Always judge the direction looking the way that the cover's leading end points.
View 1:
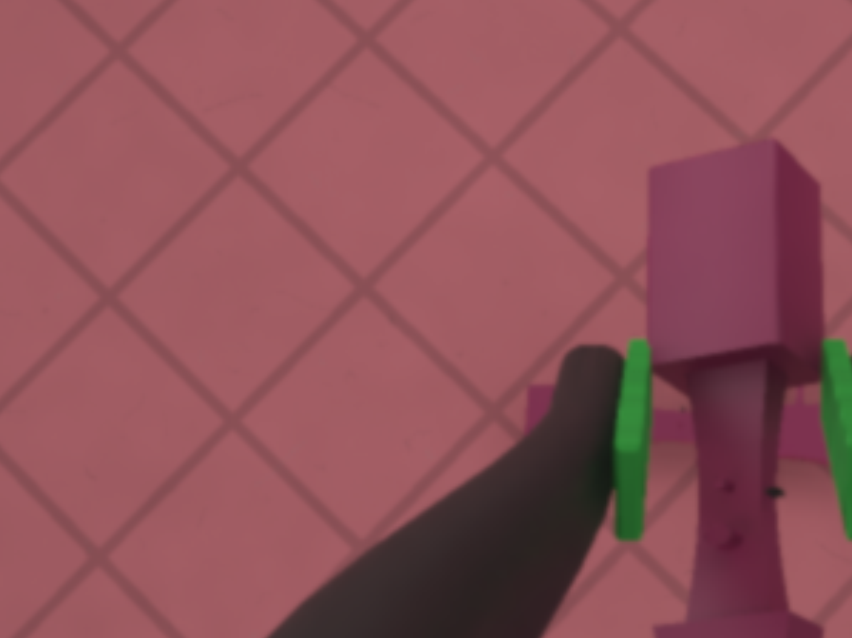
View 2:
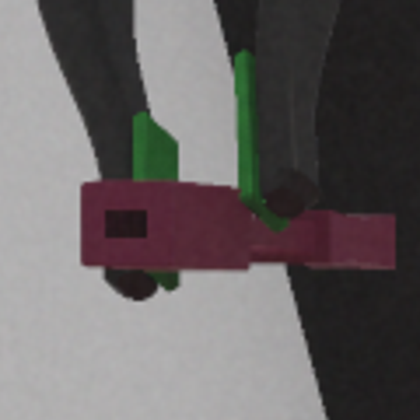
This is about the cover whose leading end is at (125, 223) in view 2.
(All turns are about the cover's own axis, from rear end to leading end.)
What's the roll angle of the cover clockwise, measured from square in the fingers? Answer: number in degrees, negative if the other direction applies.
-27
